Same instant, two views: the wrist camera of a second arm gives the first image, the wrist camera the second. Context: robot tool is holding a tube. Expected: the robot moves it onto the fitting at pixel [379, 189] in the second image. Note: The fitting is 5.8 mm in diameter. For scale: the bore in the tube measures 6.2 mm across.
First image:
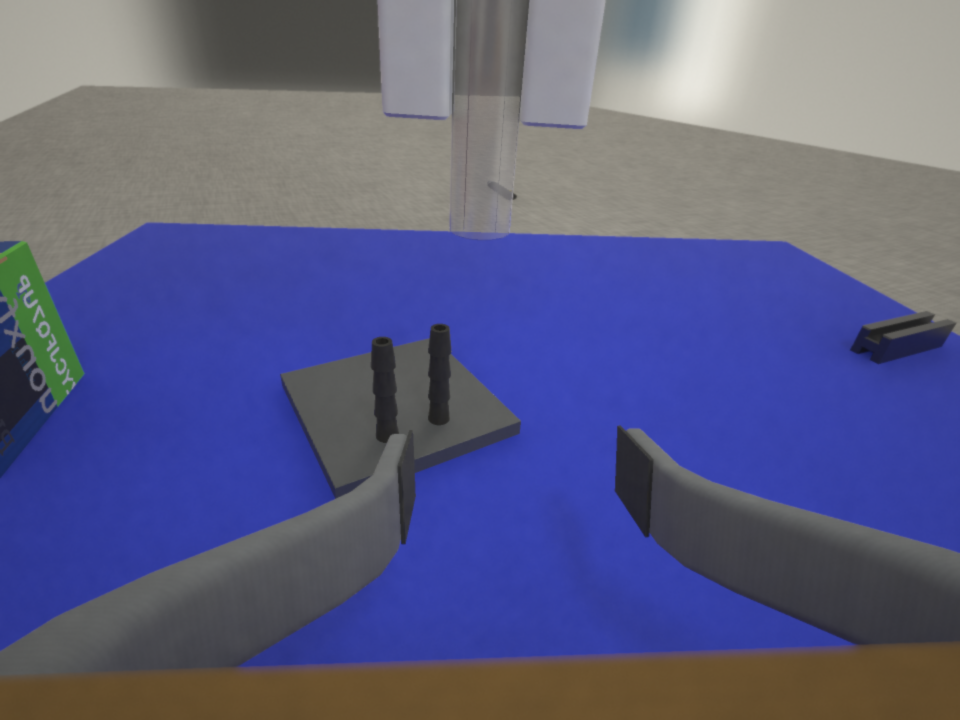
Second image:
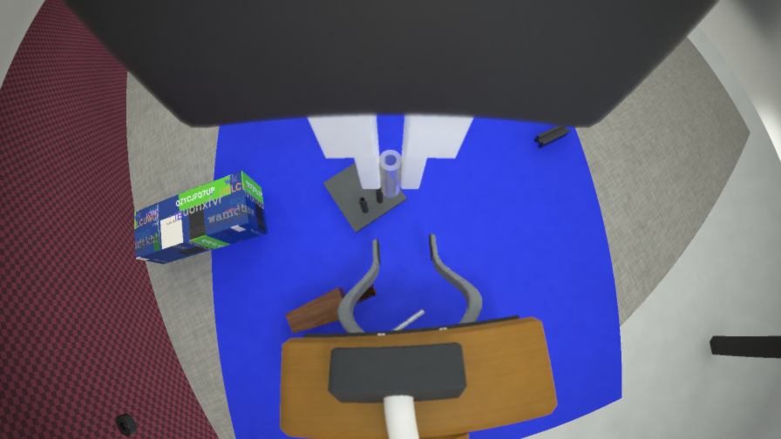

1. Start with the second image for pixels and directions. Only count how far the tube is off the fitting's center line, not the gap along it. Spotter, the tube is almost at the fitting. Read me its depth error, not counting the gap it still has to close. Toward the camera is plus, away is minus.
+10 mm

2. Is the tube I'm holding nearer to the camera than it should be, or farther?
It's nearer than it should be.

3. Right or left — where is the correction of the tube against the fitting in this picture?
Left

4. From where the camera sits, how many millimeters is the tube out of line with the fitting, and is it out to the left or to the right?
8 mm, to the right
